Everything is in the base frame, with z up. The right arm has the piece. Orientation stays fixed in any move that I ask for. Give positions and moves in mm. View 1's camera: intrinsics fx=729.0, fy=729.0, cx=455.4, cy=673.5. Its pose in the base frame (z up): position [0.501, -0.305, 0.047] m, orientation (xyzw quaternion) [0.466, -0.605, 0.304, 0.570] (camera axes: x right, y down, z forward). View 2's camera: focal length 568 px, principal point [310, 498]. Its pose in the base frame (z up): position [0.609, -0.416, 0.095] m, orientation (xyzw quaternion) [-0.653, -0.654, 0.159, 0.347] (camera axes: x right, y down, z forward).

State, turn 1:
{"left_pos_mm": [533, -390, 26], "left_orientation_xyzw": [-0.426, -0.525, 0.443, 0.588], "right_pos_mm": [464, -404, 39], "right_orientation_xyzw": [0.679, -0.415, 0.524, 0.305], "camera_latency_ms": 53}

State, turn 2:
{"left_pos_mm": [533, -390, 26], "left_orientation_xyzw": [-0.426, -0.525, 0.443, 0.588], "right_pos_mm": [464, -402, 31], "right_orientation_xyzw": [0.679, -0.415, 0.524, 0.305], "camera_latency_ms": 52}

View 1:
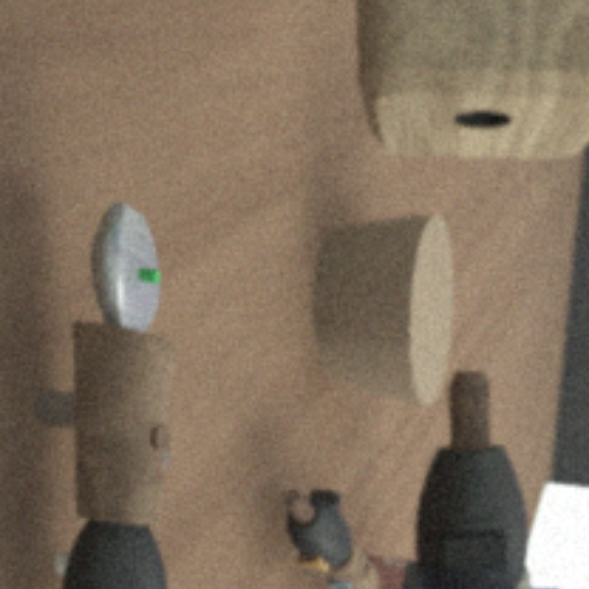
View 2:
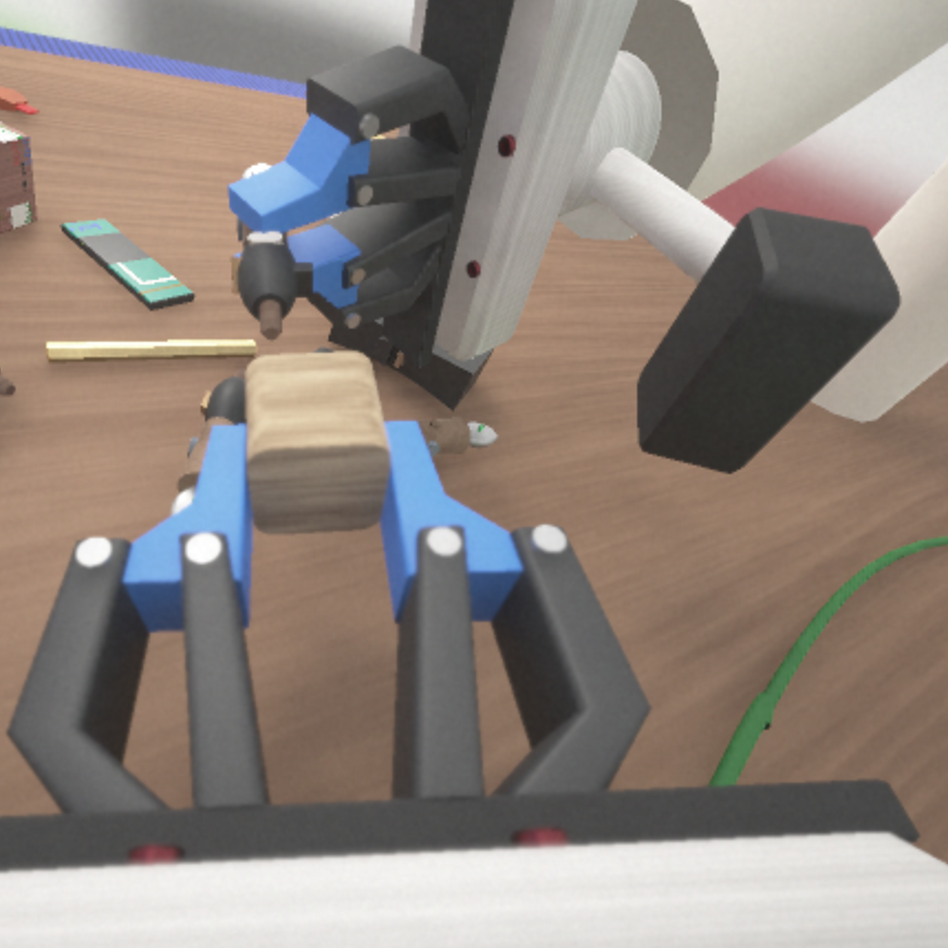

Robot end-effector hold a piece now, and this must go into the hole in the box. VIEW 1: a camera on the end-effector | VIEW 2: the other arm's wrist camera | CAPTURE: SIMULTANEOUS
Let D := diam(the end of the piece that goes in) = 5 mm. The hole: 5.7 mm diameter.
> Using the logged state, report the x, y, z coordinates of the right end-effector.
[464, -402, 31]
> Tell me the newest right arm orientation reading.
[0.679, -0.415, 0.524, 0.305]
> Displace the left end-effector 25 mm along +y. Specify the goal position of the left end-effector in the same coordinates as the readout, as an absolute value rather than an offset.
[533, -365, 26]
